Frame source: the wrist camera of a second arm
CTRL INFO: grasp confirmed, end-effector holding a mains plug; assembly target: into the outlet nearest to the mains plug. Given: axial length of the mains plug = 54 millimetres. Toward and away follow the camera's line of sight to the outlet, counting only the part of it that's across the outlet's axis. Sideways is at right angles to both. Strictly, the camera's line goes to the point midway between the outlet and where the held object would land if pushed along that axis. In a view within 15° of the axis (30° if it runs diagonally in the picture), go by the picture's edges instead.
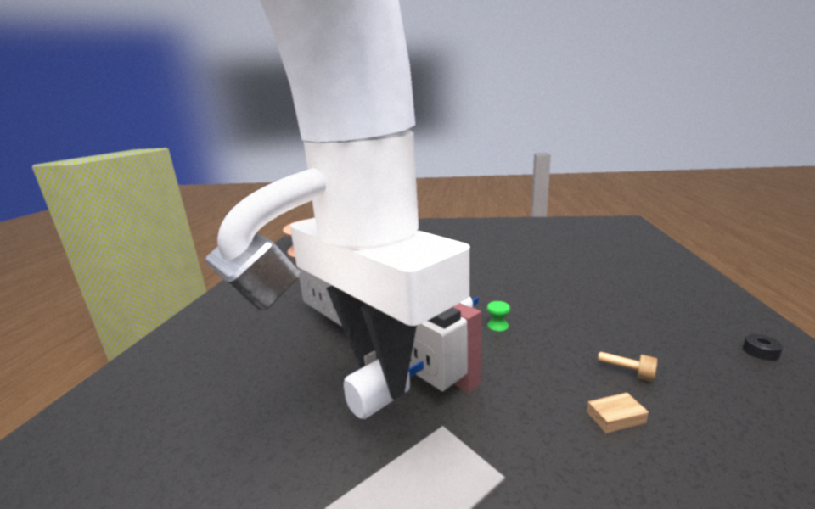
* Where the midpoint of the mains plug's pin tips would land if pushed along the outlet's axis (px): (422, 357)
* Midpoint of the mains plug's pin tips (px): (417, 360)
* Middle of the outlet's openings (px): (421, 356)
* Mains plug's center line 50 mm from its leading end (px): (358, 396)

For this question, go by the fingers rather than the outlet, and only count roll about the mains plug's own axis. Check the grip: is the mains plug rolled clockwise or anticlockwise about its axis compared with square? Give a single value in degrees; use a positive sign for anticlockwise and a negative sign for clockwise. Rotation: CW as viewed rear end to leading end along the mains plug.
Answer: 0
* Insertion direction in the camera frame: [0.74, -0.28, 0.61]
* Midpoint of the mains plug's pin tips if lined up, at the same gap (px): (416, 359)
